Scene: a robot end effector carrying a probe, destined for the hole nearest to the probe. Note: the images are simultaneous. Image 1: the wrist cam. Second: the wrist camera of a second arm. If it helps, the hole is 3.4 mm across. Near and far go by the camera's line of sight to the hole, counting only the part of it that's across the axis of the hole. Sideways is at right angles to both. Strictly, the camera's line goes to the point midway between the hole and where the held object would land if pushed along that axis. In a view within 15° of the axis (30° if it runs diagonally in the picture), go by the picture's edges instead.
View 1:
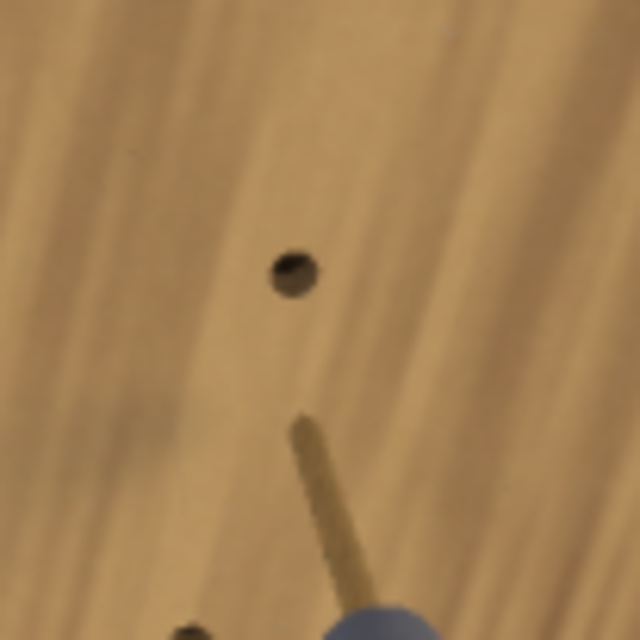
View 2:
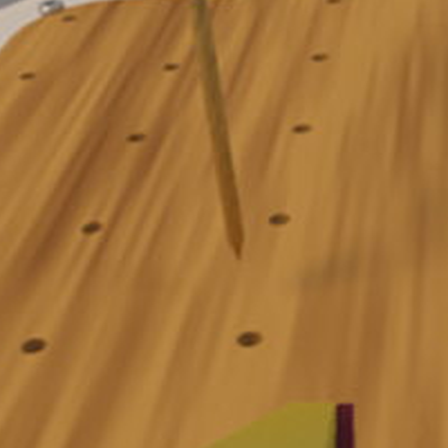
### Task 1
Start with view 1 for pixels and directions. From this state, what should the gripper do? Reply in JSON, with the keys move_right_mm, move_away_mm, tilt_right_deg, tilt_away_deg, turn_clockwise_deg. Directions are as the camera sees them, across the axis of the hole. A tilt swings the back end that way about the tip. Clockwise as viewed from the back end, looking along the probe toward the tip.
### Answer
{"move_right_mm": 3.4, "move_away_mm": -6.8, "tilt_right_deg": 1, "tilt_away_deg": 1, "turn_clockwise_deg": 0}
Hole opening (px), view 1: x=294, y=274
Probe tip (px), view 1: x=299, y=415
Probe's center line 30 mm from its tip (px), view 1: x=357, y=596
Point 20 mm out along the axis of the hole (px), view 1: x=338, y=371
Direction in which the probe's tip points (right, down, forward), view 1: [0.03, -0.49, 0.87]
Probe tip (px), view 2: x=239, y=259
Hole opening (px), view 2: x=249, y=339
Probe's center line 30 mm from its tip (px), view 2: x=203, y=39
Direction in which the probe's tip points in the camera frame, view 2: [0.07, 0.81, 0.59]
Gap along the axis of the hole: 7 mm
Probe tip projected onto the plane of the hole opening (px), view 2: x=247, y=304
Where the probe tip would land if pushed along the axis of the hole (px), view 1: x=285, y=379
